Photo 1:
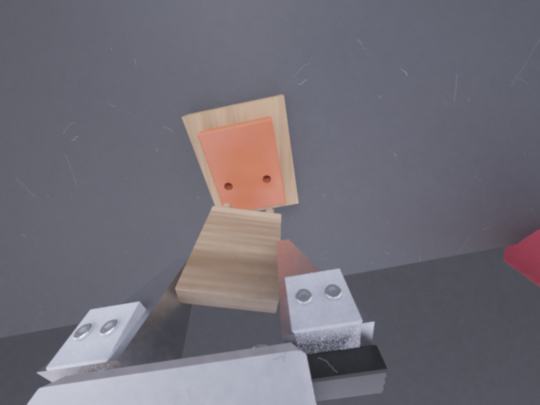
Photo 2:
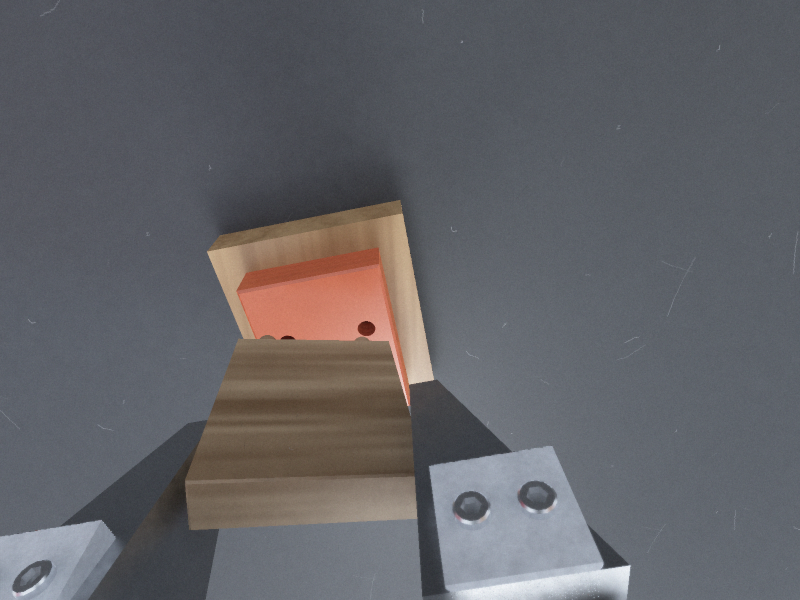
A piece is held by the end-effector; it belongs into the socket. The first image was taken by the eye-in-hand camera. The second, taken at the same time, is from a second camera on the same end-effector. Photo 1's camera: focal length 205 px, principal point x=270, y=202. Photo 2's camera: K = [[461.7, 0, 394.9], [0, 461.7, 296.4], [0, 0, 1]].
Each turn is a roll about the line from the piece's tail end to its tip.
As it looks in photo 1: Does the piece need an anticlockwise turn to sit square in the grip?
Yes
